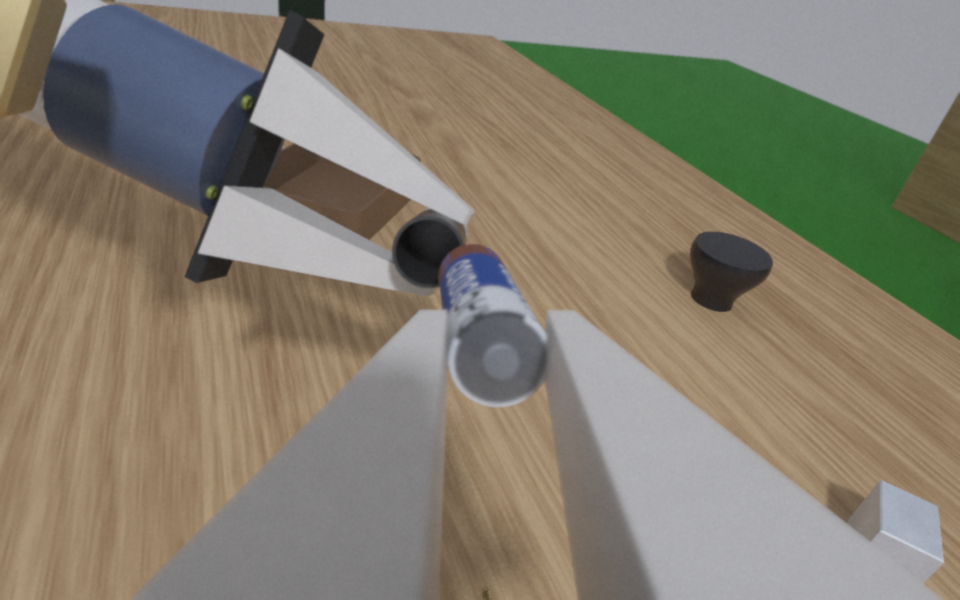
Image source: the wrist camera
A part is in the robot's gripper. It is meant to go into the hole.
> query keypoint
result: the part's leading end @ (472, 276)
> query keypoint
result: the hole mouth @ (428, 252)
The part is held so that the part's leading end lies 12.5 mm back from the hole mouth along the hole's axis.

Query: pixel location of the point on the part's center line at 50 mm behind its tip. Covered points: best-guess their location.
(489, 328)

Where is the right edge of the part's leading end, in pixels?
(505, 276)

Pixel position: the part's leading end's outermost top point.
(472, 243)

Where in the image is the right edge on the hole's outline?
(461, 252)

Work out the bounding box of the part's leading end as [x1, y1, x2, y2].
[438, 243, 505, 308]

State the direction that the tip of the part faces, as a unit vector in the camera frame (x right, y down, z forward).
[-0.09, -0.28, 0.96]

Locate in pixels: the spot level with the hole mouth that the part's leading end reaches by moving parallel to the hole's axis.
(472, 270)

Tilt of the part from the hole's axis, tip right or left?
Left

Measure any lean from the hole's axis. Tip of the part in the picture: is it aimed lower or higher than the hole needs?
higher

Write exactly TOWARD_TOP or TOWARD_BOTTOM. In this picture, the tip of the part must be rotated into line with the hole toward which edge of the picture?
TOWARD_BOTTOM

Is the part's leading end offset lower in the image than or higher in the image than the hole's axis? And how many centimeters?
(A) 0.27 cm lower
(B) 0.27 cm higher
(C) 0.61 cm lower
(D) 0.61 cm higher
C

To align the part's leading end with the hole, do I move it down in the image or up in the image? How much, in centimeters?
Up, 0.61 cm

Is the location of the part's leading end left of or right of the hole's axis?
Right
